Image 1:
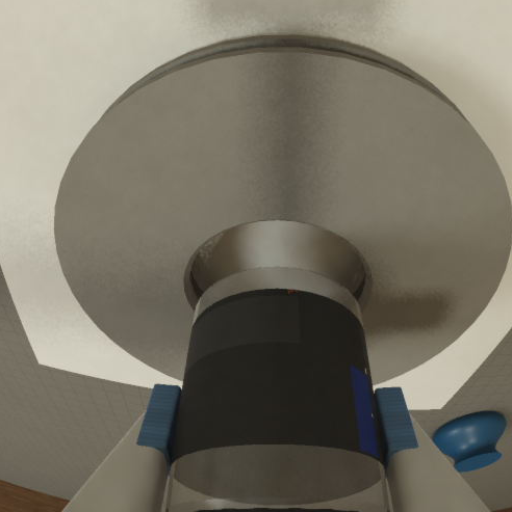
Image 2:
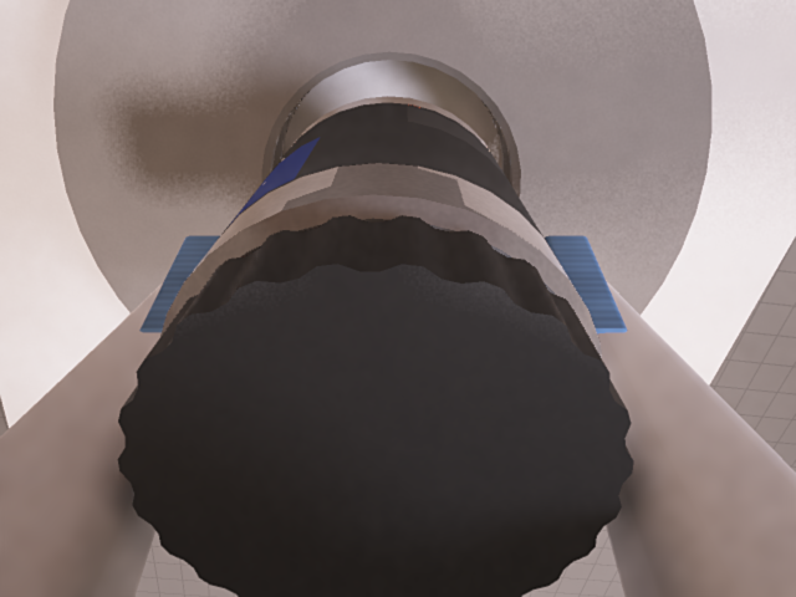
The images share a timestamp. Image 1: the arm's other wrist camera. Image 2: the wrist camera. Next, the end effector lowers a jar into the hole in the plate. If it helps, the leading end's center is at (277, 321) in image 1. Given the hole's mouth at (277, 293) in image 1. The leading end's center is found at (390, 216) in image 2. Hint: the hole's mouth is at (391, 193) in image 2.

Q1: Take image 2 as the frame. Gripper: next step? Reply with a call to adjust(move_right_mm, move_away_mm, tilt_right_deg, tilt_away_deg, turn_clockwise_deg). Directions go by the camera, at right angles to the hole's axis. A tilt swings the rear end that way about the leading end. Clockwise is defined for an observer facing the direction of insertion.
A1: adjust(0.1, -1.3, 0, 0, 0)
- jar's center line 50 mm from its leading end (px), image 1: (277, 449)
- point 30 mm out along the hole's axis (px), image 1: (277, 357)
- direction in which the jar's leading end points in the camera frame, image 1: [-0.02, -0.59, 0.81]
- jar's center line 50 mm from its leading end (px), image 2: (385, 316)
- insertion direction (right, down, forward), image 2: [0.00, -0.48, 0.88]
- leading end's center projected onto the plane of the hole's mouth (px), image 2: (391, 197)
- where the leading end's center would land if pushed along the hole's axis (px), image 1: (278, 291)
